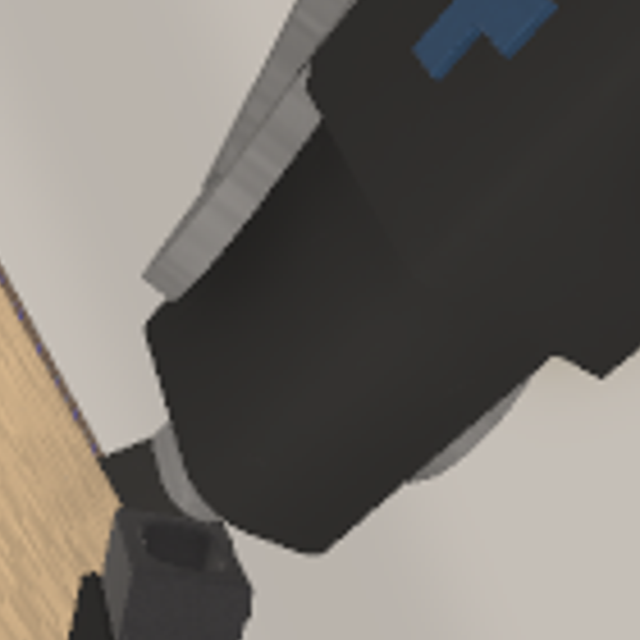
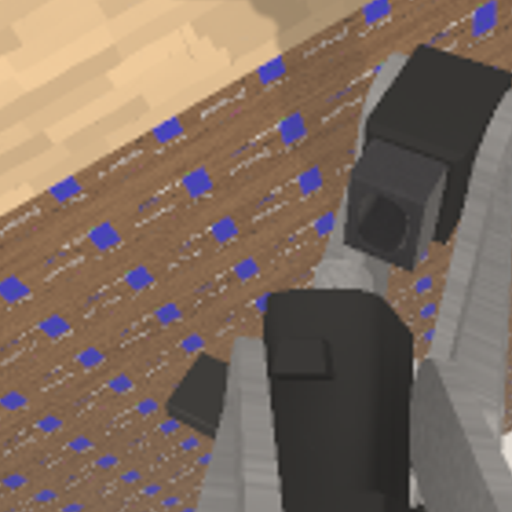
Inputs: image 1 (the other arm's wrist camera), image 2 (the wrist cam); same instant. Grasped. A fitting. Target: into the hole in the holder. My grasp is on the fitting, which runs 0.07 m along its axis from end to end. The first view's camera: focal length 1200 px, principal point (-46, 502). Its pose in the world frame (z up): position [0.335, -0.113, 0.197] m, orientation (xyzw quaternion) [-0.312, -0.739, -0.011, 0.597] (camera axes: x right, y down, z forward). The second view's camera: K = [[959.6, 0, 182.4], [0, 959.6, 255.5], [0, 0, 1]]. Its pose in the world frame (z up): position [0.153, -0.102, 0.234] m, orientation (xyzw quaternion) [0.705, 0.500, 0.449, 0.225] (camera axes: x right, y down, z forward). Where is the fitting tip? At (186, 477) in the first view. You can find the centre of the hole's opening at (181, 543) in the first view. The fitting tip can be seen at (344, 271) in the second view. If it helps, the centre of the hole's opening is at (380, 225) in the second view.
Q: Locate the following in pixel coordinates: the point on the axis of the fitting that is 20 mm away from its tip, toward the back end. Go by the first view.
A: (372, 287)

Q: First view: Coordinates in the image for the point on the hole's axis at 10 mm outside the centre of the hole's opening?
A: (208, 426)

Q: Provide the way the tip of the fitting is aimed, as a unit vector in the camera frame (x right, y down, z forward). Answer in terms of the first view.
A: [-0.50, 0.62, 0.61]

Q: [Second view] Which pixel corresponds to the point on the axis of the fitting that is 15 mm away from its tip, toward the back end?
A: (338, 398)

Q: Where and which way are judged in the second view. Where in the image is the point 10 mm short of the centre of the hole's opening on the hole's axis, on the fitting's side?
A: (342, 285)

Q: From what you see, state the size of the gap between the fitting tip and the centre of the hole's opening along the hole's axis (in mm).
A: 6

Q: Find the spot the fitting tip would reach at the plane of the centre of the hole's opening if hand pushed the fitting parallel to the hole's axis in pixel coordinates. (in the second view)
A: (368, 234)

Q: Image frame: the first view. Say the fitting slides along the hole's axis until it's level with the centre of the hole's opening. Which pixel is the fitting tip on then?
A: (169, 552)

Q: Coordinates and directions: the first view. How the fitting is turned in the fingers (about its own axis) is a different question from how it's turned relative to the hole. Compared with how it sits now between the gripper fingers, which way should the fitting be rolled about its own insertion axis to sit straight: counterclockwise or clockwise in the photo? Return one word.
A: clockwise

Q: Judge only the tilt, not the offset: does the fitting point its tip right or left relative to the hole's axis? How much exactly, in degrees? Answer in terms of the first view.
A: 27° left

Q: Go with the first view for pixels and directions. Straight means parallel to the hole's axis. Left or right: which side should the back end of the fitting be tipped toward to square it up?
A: Left

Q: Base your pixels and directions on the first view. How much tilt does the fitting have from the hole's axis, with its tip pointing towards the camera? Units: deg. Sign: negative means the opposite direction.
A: -15

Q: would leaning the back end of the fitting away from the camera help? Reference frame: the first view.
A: yes

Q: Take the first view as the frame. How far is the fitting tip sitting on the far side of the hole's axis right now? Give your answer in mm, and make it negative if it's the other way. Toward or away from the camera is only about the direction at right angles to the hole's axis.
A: -3

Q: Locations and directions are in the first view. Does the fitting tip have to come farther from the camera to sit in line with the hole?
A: yes

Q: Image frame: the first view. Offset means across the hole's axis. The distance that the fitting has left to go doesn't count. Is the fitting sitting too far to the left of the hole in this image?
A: Yes

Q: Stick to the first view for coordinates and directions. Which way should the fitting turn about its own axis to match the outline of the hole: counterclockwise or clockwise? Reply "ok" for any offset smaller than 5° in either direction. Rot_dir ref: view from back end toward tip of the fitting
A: clockwise

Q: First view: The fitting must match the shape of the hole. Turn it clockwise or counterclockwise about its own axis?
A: clockwise
